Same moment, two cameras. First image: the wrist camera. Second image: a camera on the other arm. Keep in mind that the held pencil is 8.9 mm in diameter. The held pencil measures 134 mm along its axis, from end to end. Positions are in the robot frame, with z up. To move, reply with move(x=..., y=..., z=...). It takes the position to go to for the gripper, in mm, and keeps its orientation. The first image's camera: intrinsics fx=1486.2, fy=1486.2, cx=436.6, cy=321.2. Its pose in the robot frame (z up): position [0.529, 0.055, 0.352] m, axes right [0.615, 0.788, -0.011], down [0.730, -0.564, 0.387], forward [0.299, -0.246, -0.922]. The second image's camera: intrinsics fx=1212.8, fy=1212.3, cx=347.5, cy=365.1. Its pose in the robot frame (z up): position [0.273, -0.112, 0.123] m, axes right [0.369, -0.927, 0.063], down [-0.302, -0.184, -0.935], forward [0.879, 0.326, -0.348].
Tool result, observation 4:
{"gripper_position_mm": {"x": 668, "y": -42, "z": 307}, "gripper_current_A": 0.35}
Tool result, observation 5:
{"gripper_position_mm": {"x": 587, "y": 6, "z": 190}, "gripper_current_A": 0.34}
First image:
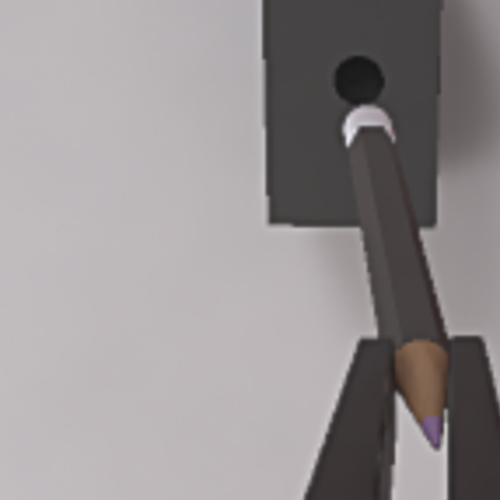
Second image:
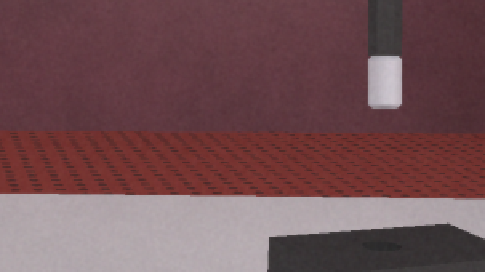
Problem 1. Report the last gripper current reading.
0.34 A
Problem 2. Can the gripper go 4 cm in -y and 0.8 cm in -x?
move(x=579, y=-34, z=190)
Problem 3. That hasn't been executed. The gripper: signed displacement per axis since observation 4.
{"x": -81, "y": 48, "z": -117}
